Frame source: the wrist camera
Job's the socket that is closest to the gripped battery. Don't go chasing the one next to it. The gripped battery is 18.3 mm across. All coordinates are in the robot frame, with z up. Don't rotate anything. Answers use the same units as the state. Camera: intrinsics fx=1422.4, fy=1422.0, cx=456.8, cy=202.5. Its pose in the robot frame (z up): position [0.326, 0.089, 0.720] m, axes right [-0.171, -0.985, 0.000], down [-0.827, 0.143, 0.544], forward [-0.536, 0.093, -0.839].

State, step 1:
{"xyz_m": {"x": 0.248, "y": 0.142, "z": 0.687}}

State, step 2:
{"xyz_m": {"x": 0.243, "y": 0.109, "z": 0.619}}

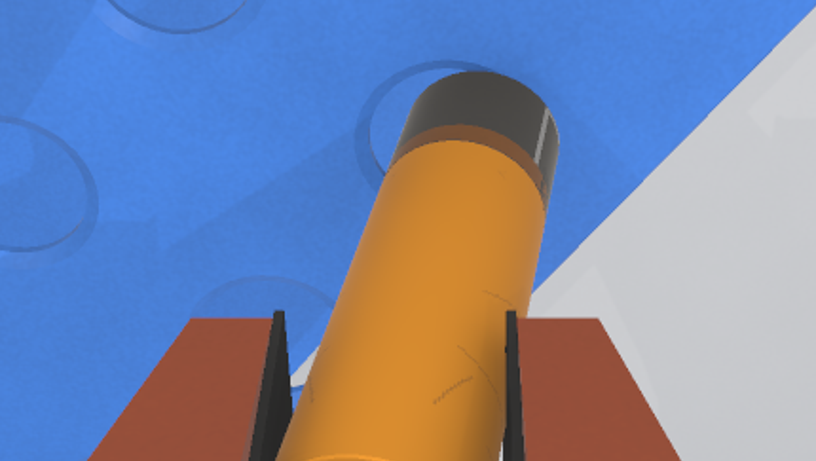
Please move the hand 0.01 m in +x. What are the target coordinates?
{"x": 0.253, "y": 0.109, "z": 0.619}

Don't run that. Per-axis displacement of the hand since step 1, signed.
{"x": -0.005, "y": -0.033, "z": -0.068}
